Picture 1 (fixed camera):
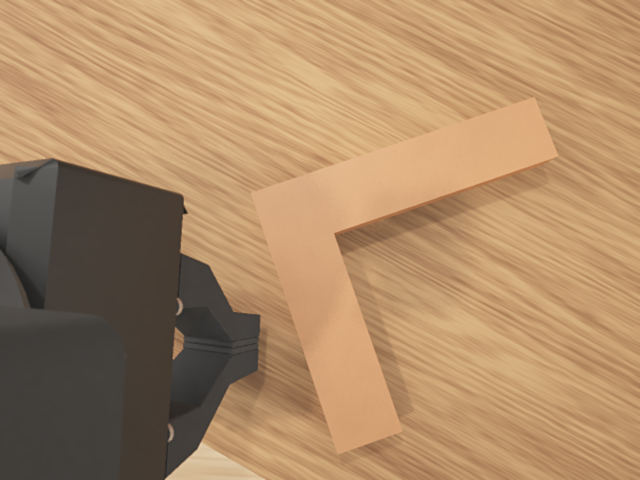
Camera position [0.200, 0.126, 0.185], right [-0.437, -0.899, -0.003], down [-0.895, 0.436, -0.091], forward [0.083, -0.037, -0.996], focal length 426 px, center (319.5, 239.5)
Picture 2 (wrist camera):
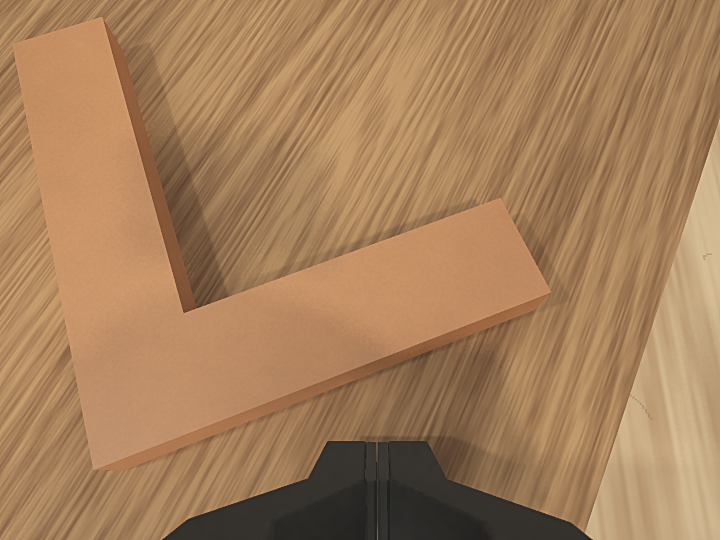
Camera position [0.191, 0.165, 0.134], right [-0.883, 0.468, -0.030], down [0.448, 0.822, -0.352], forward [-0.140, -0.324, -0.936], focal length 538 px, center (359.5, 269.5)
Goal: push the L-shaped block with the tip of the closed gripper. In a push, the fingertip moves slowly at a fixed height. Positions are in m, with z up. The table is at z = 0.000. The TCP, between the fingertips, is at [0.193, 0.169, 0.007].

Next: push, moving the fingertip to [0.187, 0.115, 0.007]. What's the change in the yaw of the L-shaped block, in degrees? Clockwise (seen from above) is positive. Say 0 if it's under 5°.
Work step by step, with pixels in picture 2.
The push goes from [377, 492] to [298, 275].
In picture 2, it goes mostly up.
The center of mass is at [208, 253].
The push's line passes right of the center of mass.
Pushing up, right of the center of mass, turns it counterclockwise.
Answer: -12

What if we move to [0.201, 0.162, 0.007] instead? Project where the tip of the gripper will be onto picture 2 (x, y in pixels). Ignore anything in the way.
[335, 481]

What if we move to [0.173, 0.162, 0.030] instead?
[457, 408]
